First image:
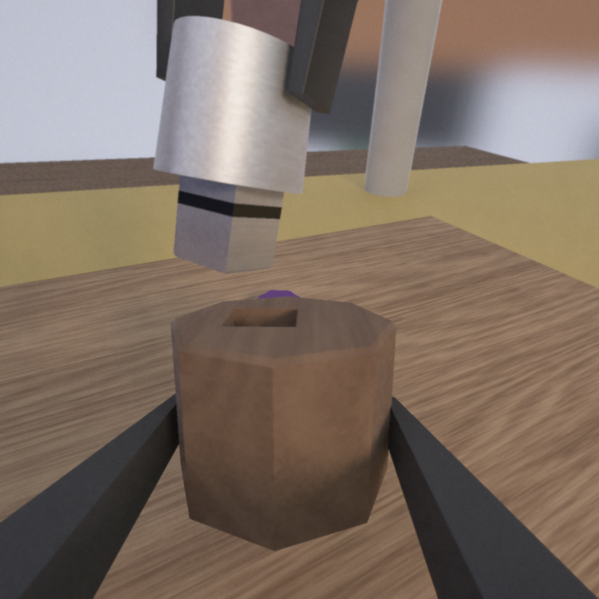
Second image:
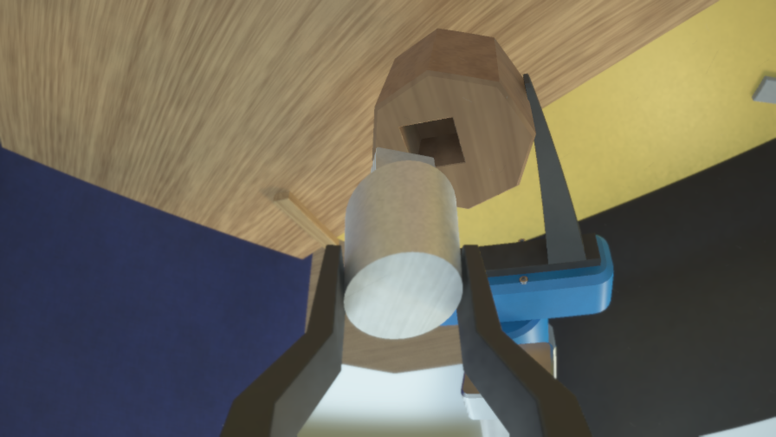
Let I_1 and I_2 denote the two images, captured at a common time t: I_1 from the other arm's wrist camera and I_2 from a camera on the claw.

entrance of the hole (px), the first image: (262, 316)
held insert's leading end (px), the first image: (223, 262)
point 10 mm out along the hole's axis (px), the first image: (261, 282)
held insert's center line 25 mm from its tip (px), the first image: (235, 170)
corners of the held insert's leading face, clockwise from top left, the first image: (175, 256), (222, 253), (269, 268), (225, 274)
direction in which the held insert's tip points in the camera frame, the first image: [-0.17, 0.95, 0.28]
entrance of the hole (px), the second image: (432, 145)
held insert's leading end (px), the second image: (398, 173)
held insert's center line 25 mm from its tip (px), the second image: (400, 224)
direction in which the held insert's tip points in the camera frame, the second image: [0.00, -0.70, 0.72]
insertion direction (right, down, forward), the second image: [0.18, -0.69, 0.70]
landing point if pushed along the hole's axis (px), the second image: (405, 148)
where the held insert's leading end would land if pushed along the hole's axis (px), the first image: (225, 315)
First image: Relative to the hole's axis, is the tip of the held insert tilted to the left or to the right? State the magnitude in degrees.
left, 9°
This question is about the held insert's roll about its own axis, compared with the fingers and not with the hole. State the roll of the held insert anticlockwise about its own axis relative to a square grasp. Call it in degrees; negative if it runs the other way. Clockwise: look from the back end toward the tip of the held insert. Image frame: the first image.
-13
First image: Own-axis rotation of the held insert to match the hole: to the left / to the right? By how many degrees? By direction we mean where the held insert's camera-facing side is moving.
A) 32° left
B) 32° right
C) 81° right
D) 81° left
B
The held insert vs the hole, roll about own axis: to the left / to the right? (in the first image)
left
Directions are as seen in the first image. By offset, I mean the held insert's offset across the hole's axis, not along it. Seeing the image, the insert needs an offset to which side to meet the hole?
The right
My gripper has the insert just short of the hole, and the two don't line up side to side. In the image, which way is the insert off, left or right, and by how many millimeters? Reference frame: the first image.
Left, 10.3 mm
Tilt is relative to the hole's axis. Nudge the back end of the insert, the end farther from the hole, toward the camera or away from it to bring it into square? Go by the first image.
Away from it
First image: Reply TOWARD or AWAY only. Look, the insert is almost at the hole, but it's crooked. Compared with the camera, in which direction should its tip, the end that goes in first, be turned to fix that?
TOWARD
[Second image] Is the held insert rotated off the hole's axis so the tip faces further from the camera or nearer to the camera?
further
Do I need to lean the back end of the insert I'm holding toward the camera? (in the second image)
No.
